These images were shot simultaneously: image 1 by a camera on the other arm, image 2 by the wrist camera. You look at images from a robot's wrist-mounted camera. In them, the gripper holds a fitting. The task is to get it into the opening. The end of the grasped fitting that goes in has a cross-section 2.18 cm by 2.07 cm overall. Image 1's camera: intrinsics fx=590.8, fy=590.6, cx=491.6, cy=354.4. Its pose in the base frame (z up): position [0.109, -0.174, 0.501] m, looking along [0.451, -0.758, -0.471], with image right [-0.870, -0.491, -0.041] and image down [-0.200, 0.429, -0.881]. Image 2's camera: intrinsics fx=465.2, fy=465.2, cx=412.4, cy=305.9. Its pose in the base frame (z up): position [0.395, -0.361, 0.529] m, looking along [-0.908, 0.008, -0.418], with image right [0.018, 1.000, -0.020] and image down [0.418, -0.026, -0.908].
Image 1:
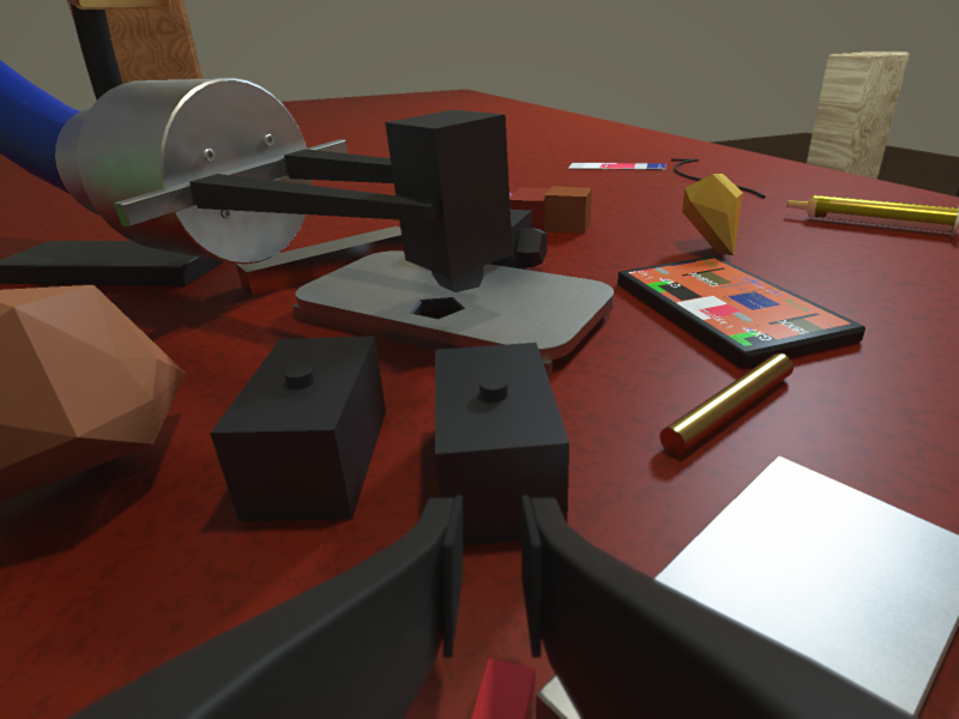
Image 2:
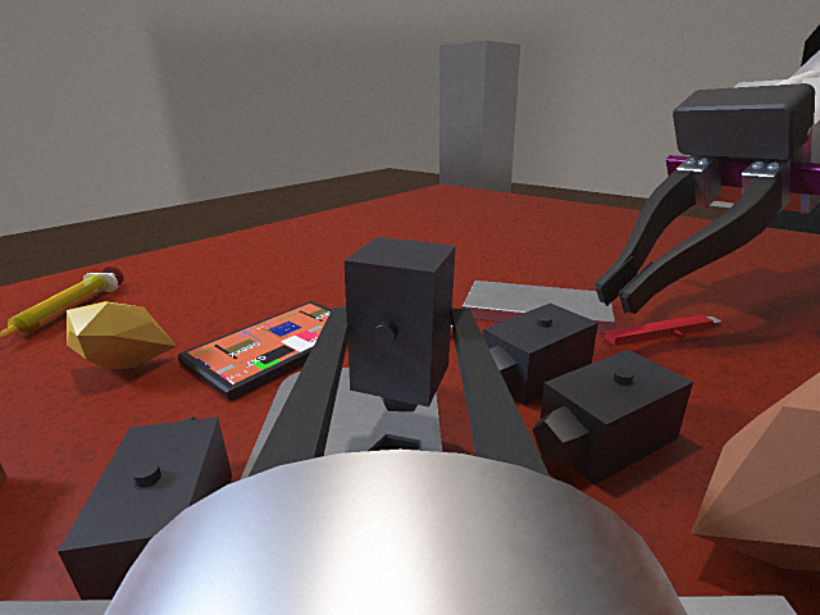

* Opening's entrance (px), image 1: (437, 307)
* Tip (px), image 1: (461, 283)
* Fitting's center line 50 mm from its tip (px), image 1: (448, 159)
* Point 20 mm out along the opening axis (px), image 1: (433, 263)
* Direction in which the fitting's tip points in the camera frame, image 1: [0.07, 0.87, 0.50]
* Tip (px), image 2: (401, 400)
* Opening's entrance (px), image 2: (395, 453)
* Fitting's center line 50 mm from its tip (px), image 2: (402, 289)
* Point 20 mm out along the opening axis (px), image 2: (393, 413)
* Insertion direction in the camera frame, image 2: [0.02, 0.91, 0.42]
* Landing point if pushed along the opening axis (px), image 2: (402, 428)
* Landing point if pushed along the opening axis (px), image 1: (463, 315)

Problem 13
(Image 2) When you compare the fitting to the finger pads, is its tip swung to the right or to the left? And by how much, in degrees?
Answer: 0 deg

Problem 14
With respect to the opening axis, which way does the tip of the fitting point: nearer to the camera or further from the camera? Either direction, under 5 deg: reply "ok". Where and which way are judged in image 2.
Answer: ok

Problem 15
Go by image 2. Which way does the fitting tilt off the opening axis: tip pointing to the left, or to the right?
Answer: Left

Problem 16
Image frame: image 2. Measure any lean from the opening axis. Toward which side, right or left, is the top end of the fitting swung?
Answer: right

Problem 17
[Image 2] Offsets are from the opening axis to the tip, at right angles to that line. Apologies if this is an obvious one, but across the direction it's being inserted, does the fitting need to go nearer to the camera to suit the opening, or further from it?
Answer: nearer

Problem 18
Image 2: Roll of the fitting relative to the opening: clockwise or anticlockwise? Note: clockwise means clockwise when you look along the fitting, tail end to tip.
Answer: Clockwise
